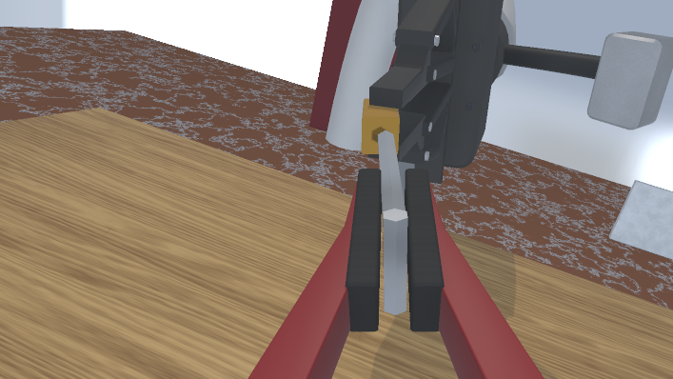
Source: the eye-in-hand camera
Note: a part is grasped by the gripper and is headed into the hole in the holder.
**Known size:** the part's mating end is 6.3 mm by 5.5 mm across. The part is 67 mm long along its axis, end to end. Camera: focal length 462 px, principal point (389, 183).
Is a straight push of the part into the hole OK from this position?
No. Tilt the part's tail end 2° away from the camera, pivoting on its tip. Twist it 3° clockwise, as seen from its tail end. Move the part 1.9 mm left and 1.6 mm away from the camera. Then push it straight in.
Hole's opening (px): (380, 135)
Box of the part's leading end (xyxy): [377, 130, 393, 146]
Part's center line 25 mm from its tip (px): (388, 164)
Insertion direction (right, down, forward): [-0.03, -0.44, 0.90]
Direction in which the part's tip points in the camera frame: [-0.04, -0.40, 0.91]
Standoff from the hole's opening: 6.8 mm
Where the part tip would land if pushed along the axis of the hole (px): (385, 131)
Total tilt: 2°
